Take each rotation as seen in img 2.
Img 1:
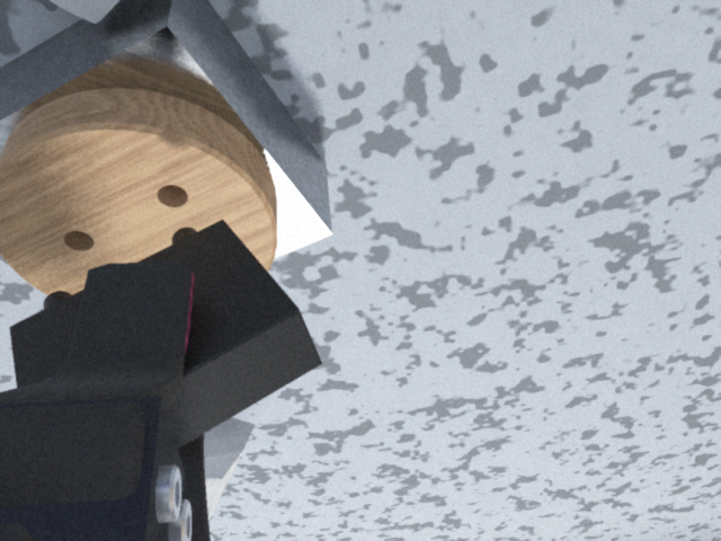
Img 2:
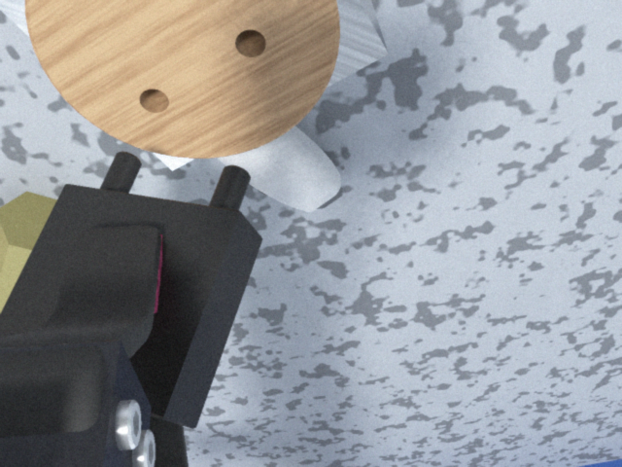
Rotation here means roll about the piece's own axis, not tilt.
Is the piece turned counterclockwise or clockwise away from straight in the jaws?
counterclockwise

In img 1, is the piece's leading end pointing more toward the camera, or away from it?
away

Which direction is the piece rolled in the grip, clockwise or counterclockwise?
counterclockwise
